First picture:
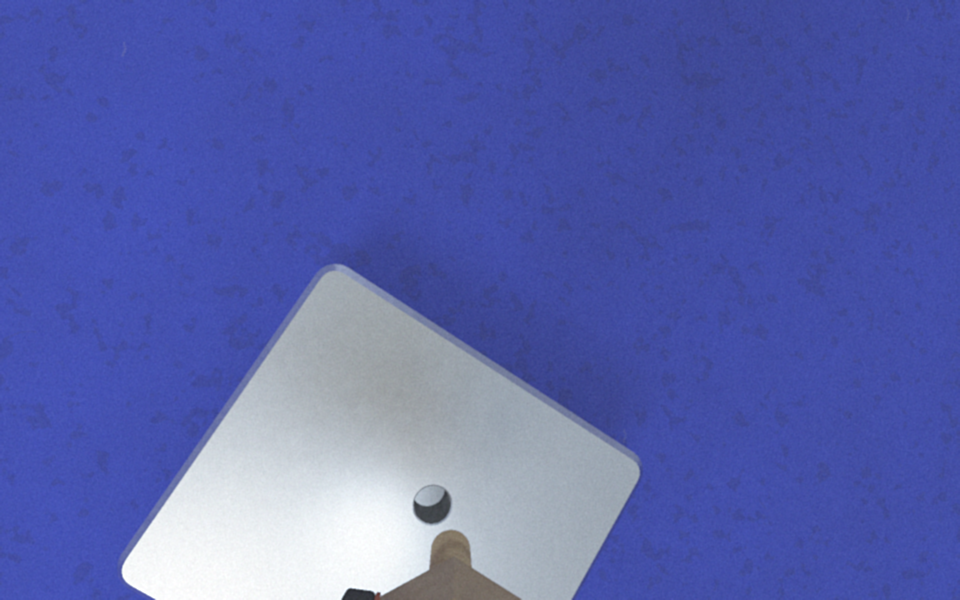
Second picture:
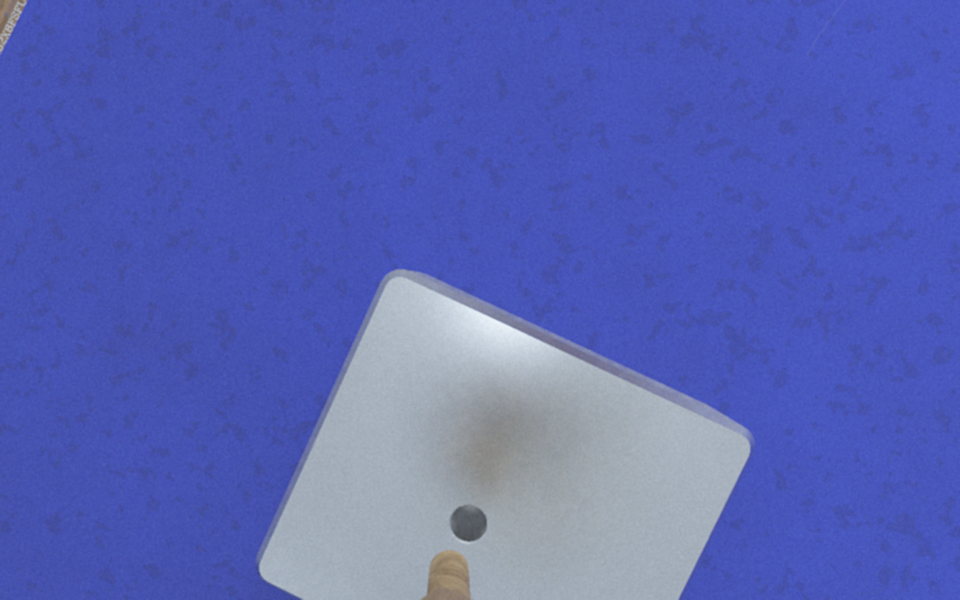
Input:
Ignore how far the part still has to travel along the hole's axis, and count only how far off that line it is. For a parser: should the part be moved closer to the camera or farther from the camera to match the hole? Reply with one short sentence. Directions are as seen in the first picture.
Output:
It should be moved closer to the camera.
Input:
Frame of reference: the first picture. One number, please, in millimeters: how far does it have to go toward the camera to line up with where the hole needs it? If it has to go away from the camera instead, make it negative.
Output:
+1.8 mm
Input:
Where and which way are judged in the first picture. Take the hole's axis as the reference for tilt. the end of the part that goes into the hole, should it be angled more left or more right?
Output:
left
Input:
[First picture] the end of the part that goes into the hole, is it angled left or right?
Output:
right
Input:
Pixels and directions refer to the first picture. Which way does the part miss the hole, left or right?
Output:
right
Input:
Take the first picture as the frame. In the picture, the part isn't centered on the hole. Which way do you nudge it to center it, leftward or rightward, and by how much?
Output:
Leftward, 1.1 mm
